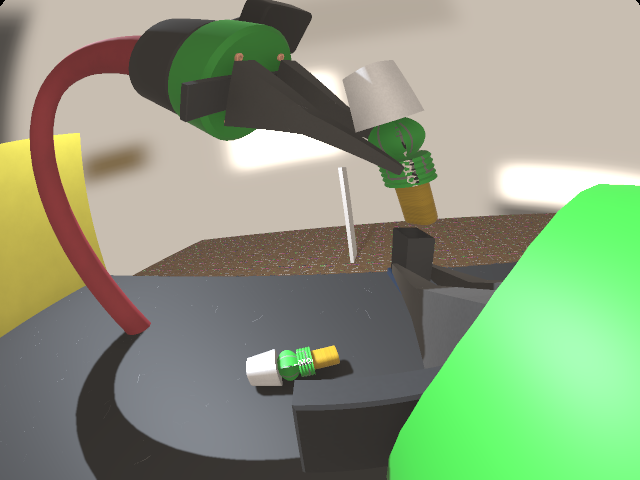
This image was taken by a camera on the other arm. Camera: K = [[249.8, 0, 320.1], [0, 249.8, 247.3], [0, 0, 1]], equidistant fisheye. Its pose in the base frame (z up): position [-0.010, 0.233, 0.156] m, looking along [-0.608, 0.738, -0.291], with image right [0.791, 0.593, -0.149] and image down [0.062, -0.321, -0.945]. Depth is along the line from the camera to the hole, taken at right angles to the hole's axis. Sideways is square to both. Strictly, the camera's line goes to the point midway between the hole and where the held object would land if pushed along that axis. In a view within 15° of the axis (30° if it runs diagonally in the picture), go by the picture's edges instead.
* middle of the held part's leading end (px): [421, 219]
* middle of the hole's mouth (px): [412, 232]
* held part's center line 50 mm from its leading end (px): [389, 121]
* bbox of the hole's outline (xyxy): [399, 227, 427, 237]
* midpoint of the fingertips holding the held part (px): [407, 163]
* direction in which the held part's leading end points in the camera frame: [0.40, 0.83, 0.39]
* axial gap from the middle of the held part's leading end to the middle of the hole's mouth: 5 mm
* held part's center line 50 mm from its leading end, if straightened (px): [421, 119]
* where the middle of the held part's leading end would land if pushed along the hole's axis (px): [420, 229]
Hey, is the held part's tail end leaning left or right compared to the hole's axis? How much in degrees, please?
left, 17°
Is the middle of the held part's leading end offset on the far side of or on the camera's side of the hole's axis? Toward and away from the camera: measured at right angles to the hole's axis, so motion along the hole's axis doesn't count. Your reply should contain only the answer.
far side
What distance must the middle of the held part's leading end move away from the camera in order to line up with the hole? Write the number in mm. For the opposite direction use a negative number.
-8
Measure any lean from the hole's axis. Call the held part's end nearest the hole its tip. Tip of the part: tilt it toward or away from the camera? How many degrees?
Toward, 16°
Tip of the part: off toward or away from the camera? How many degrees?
Away, 16°
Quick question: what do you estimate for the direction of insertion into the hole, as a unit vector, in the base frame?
[-0.10, -0.07, -0.99]
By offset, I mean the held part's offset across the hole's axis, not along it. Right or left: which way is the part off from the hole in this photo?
It's off to the right.
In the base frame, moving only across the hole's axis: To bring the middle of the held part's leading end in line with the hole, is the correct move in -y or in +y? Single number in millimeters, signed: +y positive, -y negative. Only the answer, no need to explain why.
-9
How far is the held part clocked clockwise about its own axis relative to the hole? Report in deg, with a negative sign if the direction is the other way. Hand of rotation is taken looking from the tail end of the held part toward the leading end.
-29
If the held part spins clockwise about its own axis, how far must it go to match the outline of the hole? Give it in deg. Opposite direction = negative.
29
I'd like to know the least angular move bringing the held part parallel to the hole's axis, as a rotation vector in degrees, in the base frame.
[-19, 13, 1]
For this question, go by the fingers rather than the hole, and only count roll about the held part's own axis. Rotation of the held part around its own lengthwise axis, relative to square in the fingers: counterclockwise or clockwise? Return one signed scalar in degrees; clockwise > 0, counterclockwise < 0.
26
